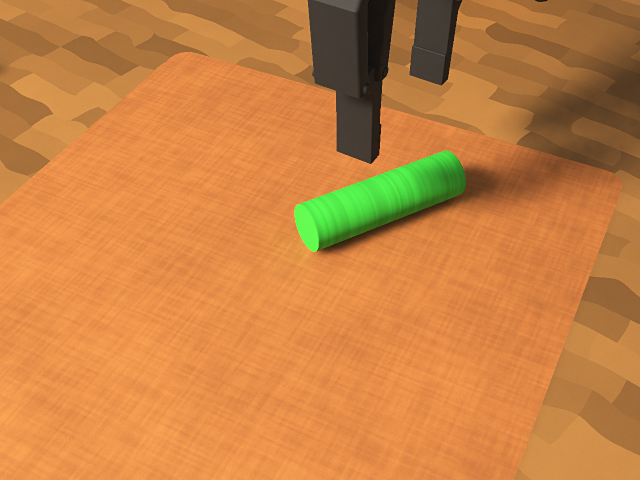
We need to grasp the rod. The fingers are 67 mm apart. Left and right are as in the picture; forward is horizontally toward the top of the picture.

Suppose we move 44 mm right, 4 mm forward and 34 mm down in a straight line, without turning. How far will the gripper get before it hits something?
All the way
